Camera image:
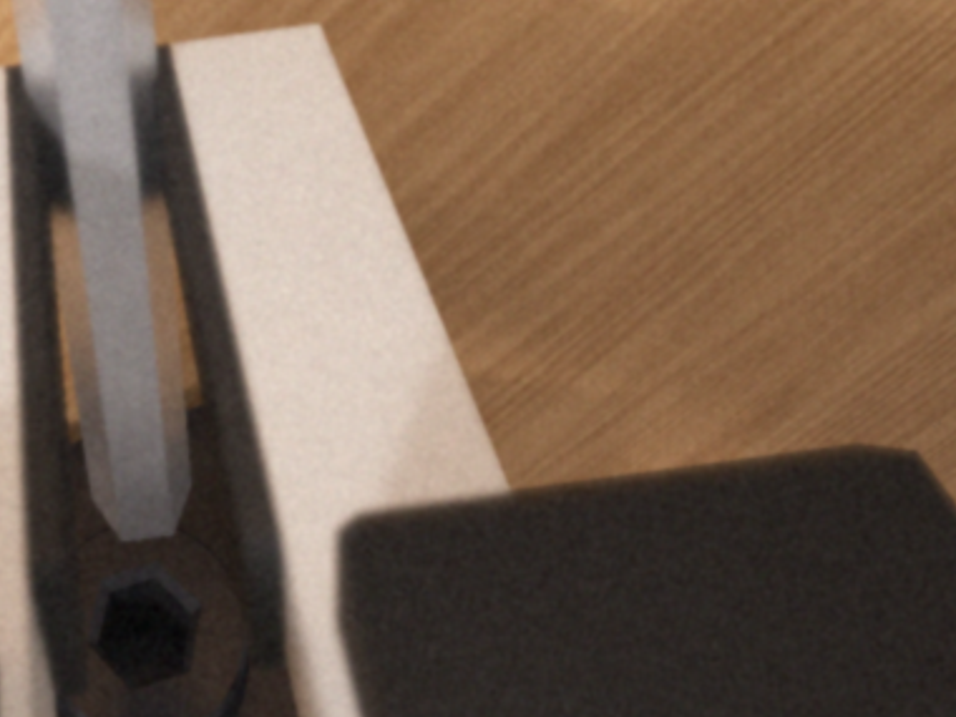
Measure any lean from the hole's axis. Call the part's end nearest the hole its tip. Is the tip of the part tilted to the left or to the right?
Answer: The tip is tilted to the right.
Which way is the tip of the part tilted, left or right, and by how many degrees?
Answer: Right, 2 degrees
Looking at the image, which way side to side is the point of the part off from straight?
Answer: Right
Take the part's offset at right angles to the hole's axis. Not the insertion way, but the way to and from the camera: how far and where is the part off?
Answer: 0.8 mm too far from the camera
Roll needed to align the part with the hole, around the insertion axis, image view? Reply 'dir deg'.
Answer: ccw 10
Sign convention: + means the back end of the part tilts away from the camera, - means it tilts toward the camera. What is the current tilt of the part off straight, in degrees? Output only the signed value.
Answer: -2
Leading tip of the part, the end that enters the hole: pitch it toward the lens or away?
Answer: Toward the lens
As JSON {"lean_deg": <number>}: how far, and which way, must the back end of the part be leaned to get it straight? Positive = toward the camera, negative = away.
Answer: {"lean_deg": -2}
